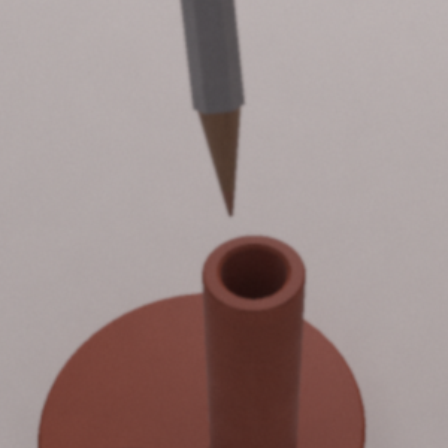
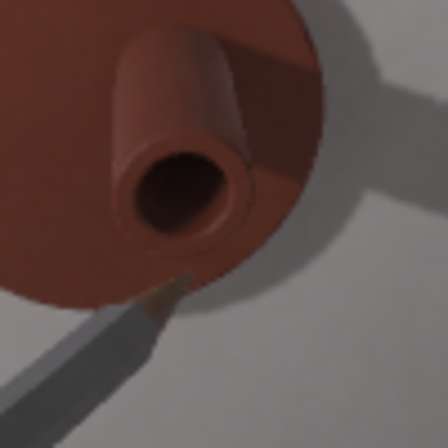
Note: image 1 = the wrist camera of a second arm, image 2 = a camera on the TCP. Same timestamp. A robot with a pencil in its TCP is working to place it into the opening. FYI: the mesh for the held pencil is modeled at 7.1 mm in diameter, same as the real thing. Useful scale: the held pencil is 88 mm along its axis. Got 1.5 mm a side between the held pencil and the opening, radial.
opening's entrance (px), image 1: (254, 271)
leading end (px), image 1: (230, 216)
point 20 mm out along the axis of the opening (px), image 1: (254, 172)
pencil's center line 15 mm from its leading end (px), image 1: (219, 112)
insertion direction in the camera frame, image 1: [-0.03, 0.77, 0.64]
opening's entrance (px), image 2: (183, 196)
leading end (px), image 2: (191, 273)
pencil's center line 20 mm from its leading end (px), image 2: (106, 350)
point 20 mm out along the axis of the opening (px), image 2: (189, 268)
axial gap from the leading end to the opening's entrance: 13.3 mm
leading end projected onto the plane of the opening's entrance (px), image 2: (187, 225)
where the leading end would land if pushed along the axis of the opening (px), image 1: (232, 279)
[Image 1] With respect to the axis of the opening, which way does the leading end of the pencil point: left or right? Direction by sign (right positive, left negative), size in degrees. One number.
5
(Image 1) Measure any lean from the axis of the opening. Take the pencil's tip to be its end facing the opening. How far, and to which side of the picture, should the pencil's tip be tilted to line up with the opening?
5° to the left
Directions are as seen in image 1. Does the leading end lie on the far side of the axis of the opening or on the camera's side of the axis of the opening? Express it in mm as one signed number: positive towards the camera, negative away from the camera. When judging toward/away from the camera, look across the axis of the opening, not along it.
1.6
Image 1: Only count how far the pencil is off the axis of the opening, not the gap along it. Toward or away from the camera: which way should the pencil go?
Away from the camera
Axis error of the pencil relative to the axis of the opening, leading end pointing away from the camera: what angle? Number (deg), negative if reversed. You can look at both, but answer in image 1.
-24
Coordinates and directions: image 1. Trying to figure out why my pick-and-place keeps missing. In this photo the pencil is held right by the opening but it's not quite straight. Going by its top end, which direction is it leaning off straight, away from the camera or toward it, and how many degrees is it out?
Away from the camera, 24°
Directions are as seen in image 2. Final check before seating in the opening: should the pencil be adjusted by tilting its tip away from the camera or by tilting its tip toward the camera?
It should be adjusted by tilting its tip 4° toward the camera.
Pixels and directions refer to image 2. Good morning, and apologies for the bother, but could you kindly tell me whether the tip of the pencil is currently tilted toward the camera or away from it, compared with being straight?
Away
